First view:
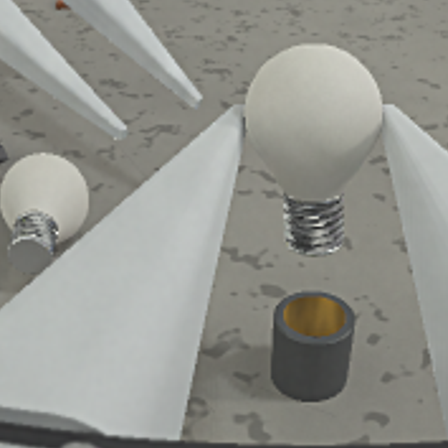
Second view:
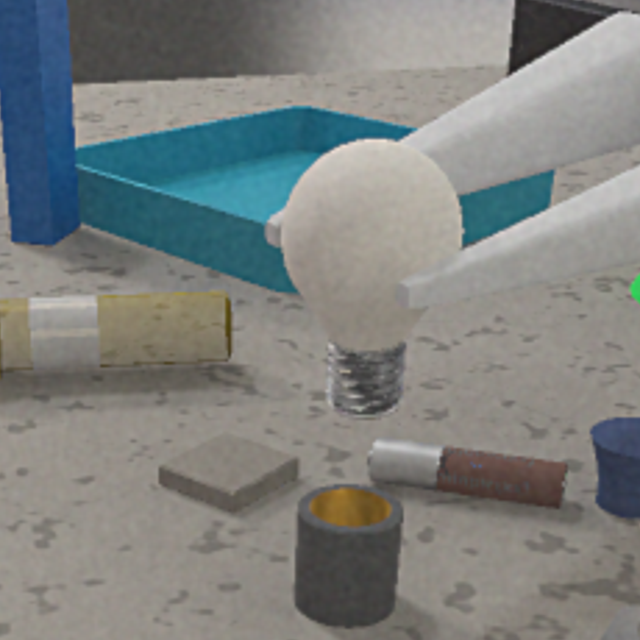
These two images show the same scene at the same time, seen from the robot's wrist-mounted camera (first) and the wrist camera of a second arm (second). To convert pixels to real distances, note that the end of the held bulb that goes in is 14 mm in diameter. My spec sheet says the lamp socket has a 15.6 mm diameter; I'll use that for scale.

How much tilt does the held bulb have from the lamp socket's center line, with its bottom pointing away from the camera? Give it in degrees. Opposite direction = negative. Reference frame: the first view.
-6

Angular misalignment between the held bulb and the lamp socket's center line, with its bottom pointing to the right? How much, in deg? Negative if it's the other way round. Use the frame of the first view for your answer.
4

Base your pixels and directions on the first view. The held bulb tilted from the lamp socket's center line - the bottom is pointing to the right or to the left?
Right
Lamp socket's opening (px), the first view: [314, 315]
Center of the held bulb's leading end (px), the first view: [313, 242]
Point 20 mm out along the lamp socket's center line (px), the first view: [320, 251]
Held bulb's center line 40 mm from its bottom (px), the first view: [313, 75]
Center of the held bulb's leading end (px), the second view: [364, 402]
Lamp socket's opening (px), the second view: [350, 507]
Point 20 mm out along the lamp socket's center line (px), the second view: [356, 410]
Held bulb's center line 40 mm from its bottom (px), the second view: [373, 184]
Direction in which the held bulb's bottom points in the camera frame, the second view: [0.04, 0.77, 0.64]
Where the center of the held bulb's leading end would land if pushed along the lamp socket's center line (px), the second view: [356, 510]
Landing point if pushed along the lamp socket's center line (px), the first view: [307, 315]
